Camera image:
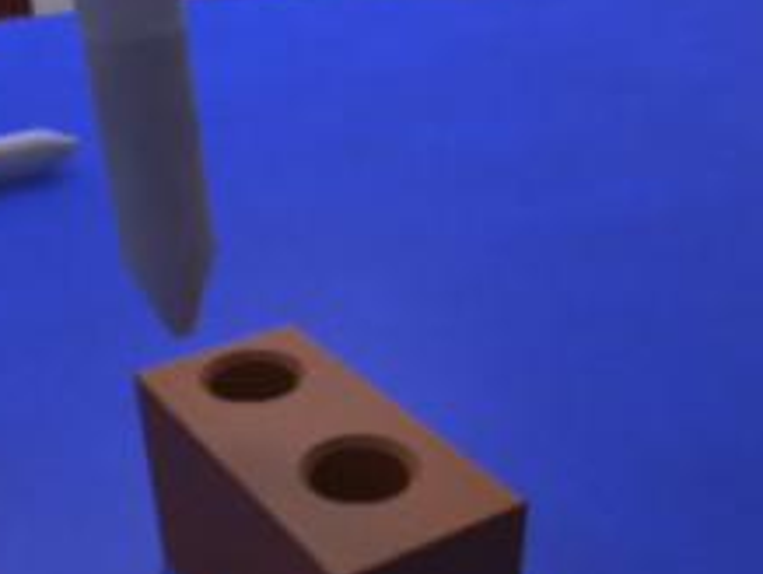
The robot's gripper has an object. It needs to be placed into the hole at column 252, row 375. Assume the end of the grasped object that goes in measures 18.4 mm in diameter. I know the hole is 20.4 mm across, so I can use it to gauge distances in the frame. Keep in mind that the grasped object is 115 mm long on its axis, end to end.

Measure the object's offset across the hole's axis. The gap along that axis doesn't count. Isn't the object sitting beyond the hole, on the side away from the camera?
No

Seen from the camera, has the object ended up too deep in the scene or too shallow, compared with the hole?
Too shallow

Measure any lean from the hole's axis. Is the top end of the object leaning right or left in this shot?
Left.

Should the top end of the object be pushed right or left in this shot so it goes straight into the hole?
Right.

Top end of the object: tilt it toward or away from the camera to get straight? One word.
toward

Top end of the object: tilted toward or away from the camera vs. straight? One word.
away

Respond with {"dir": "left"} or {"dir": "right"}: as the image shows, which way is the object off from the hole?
{"dir": "left"}
